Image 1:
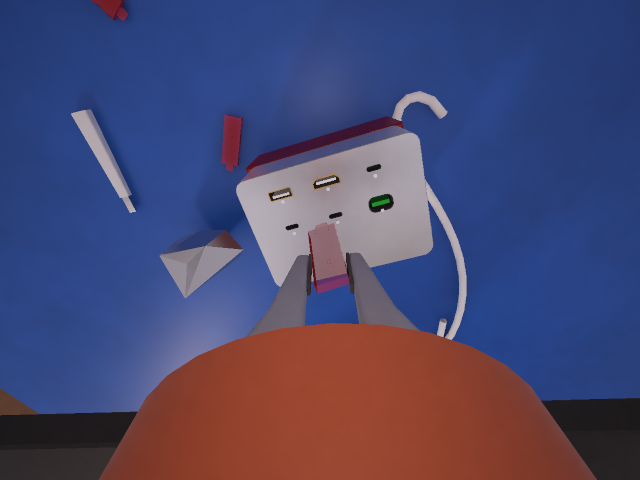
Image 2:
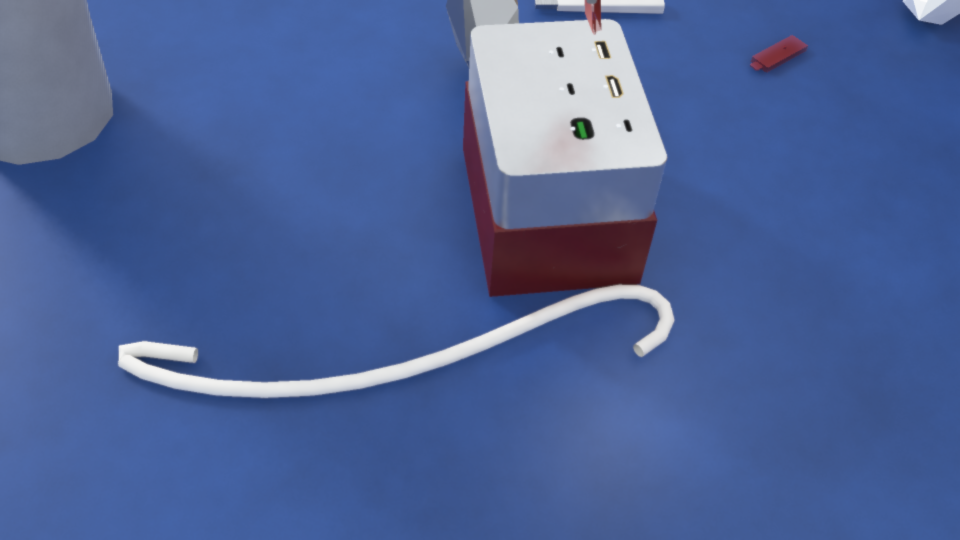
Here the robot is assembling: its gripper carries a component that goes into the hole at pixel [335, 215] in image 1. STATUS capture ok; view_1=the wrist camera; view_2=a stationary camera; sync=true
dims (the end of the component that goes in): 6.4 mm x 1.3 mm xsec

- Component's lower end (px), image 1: [320, 224]
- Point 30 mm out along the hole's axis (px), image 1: [338, 239]
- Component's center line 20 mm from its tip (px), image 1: [325, 249]
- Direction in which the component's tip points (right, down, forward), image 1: [-0.10, -0.57, 0.82]
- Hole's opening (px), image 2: [570, 88]
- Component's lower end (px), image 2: [593, 31]
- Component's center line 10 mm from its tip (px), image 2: [592, 13]
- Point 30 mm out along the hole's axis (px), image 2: [578, 35]
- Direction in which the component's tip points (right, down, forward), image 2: [0.11, 0.56, 0.82]
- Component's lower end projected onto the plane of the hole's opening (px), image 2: [585, 78]
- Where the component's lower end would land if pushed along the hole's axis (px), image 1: [321, 205]
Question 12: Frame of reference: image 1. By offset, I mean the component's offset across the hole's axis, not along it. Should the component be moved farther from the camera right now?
Yes
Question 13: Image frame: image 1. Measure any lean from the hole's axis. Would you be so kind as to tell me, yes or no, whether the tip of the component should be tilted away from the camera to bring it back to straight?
Yes
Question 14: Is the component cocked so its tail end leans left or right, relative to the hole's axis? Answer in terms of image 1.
Right
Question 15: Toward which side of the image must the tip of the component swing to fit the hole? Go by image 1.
Right
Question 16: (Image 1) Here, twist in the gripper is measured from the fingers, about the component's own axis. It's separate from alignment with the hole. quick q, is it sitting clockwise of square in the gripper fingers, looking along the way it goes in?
no
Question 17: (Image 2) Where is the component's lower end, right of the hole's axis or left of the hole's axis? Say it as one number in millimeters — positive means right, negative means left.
6
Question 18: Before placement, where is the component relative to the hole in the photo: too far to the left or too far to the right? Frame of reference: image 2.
It's too far to the right.
